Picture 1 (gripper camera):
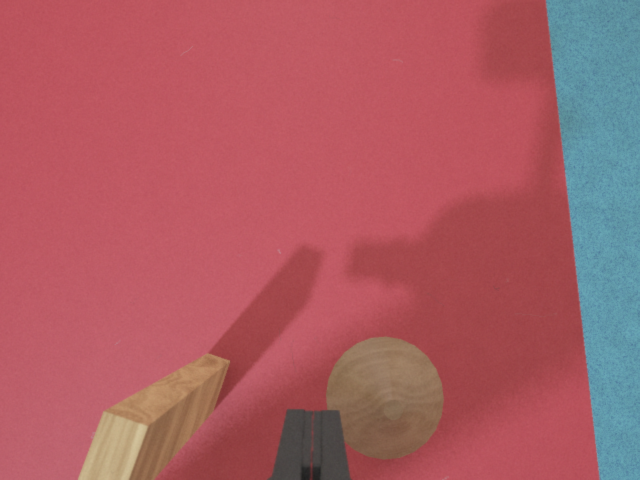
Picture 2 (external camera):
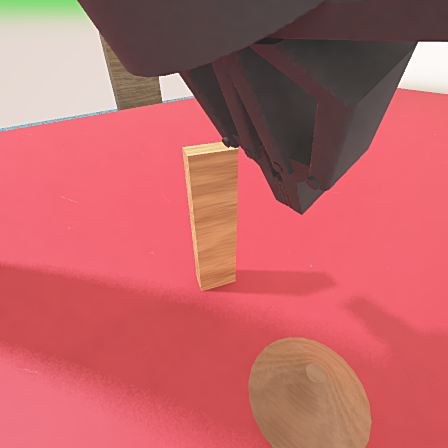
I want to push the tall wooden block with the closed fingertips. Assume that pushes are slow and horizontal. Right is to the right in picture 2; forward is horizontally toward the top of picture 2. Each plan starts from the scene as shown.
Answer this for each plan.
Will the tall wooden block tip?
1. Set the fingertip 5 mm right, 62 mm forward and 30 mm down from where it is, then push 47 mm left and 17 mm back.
Yes
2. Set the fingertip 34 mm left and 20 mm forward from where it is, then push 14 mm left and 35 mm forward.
Yes
